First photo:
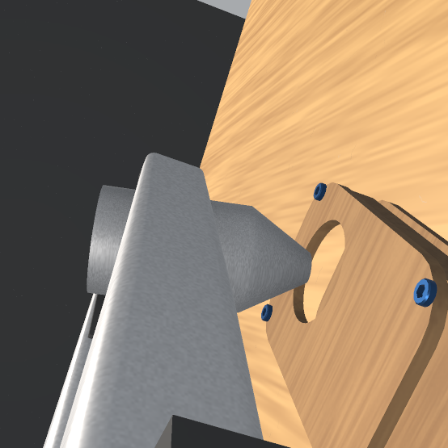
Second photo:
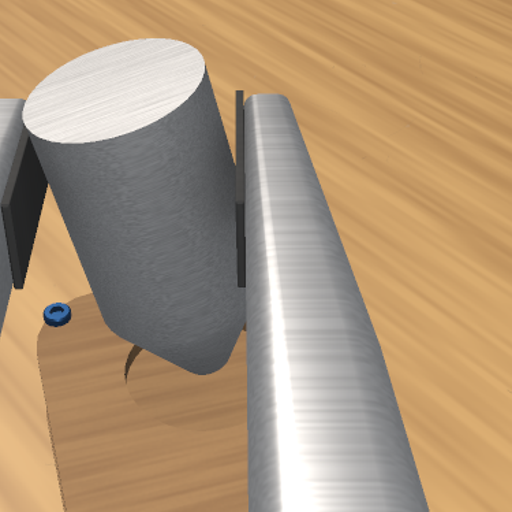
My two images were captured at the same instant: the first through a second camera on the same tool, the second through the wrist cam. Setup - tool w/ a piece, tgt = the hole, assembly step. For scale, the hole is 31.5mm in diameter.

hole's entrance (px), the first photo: [317, 270]
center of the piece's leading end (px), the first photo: [307, 267]
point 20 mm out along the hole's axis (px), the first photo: [254, 250]
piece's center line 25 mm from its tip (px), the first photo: [222, 256]
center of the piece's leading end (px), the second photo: [207, 357]
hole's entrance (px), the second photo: [205, 367]
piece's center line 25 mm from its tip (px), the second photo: [172, 258]
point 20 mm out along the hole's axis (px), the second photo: [202, 289]
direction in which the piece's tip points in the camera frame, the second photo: [0.26, 0.83, 0.50]
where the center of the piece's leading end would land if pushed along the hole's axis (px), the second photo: [207, 370]
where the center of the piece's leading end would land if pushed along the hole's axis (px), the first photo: [318, 271]
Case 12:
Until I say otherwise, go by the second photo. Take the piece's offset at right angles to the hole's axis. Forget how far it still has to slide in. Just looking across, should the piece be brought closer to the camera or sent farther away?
farther away
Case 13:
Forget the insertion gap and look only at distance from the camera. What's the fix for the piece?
Move it away from the camera.
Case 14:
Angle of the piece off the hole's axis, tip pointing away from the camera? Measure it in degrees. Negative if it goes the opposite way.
-1
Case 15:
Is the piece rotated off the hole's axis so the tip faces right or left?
right
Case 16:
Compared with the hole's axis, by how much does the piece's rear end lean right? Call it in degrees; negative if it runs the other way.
-12
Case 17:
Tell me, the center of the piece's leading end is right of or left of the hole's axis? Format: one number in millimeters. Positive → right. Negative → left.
+0.4
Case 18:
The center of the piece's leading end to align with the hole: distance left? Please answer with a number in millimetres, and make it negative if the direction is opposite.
+0.4
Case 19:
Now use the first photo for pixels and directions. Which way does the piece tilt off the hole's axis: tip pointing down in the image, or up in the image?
up
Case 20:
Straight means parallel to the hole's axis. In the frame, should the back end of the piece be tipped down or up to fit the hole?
up
